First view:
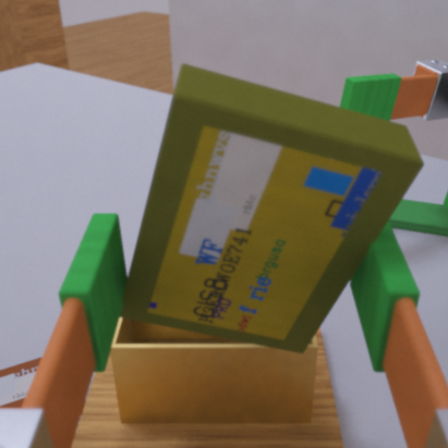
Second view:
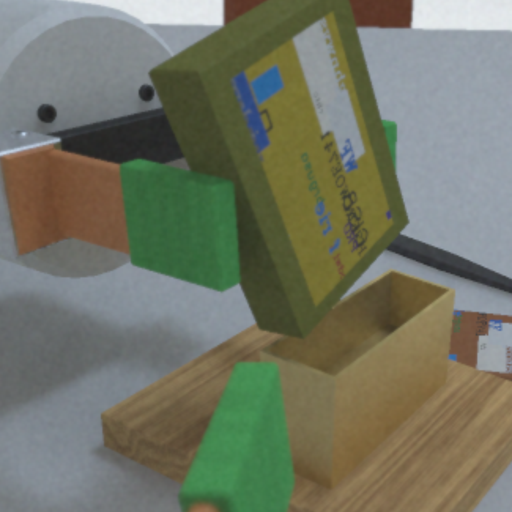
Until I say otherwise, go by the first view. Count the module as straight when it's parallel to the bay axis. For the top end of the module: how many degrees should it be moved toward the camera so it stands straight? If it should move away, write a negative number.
-11°
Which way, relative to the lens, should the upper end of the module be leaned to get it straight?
Away from the lens
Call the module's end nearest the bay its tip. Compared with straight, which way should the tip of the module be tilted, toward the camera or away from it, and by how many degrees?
Toward the camera, 11°
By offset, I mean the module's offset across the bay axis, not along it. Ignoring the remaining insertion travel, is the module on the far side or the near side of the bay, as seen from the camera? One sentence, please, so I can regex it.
It is on the near side.
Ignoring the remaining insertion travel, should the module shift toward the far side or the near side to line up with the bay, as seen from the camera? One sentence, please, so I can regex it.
It should shift toward the far side.
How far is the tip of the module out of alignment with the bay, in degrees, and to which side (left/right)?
16 degrees, left
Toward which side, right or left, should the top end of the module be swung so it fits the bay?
left
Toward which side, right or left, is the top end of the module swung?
right
